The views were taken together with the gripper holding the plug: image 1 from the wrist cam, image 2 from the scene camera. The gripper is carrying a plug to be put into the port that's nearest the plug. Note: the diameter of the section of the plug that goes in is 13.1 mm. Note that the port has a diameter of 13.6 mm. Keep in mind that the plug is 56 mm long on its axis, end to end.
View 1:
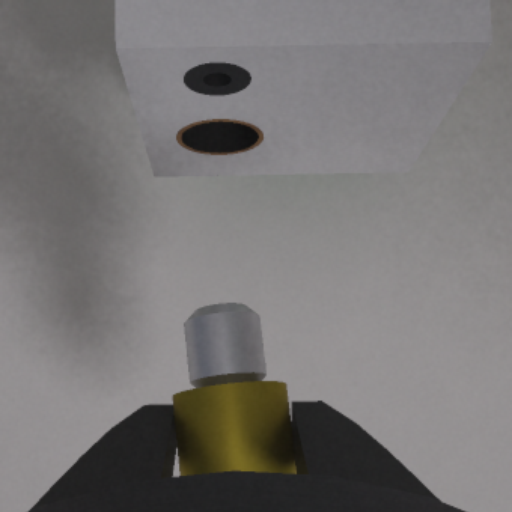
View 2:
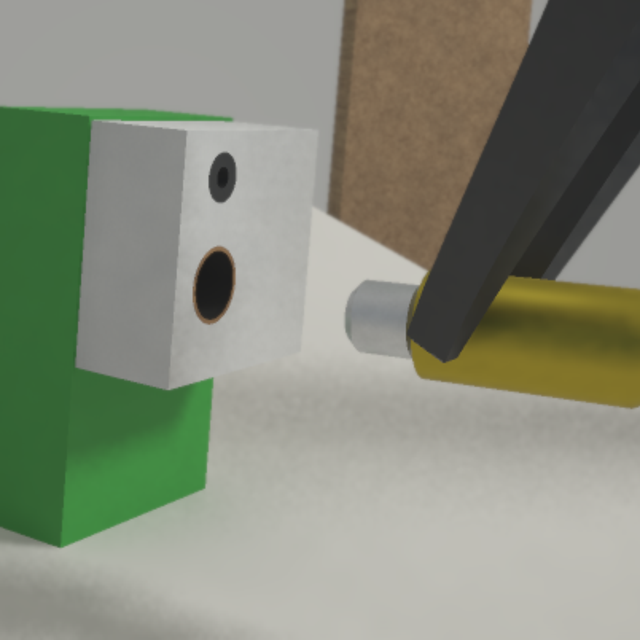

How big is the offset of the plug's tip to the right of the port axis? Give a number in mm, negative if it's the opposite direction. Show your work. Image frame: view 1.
Leading end at (220, 309), port at (220, 137)
Gap along the axis ≈ 30.3 mm
Pushed straight in, it lands at (217, 139)
Its miss has a component of 2.8 px to the left
Scale that way ≈ 5.72 px/mm
Offset = 2.8 / 5.72 = 0.5 mm
So: -0.5

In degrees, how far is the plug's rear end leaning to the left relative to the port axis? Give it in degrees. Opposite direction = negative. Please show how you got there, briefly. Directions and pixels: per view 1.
Leading end at (220, 309)
20 mm back along its center line: (233, 426)
If it were straight, that would be at (223, 427)
The difference has a component of 10.3 px to the right
At about 5.97 px/mm, that's 10.3 / 5.97 = 1.7 mm
Its rear end leans asin(1.7 / 20) = 5° that way, so its leading end points to the left
So: -5

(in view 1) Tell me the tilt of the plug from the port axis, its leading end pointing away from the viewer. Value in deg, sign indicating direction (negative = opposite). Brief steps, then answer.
If it were straight, the plug would be seen about 80° from end-on
It's seen about 77° from end-on
Its rear end leans 80 - 77 = 3° toward the viewer, so its leading end points away from the viewer
So: 3
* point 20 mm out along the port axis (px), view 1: (222, 249)
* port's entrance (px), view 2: (214, 285)
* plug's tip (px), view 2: (354, 314)
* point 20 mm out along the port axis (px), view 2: (305, 302)
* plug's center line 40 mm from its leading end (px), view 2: (582, 342)
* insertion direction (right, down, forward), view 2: [-0.81, -0.10, 0.57]
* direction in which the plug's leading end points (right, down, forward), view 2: [-0.86, -0.06, 0.50]
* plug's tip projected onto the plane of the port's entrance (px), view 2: (213, 288)
